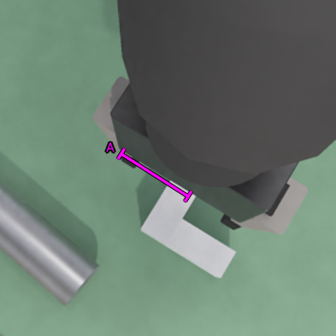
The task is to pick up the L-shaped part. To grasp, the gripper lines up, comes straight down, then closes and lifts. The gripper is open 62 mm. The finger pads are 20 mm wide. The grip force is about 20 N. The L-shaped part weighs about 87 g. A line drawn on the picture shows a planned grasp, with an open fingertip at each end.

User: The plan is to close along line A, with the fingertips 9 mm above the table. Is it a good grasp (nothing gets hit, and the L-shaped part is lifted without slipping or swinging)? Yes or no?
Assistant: No
